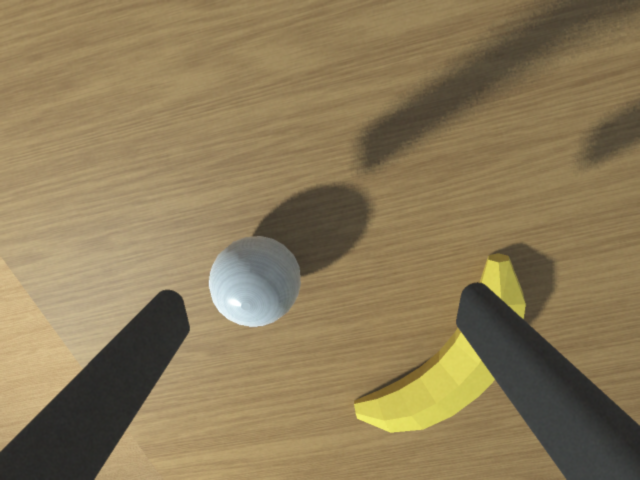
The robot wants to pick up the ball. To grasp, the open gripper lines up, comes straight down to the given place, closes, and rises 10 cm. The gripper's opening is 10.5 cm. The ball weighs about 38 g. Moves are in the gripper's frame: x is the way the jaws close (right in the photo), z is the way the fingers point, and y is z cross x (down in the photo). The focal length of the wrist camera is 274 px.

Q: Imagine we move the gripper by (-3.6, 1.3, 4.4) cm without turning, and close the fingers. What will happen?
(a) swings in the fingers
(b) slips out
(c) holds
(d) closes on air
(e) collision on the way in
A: c

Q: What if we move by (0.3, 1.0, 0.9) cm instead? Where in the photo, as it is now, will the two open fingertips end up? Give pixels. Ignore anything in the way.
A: (208, 320) and (451, 314)

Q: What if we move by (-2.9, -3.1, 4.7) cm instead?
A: (158, 206) and (366, 201)

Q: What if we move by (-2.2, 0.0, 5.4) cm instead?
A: (191, 256) and (374, 251)

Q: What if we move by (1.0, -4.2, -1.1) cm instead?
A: (177, 216) and (533, 207)
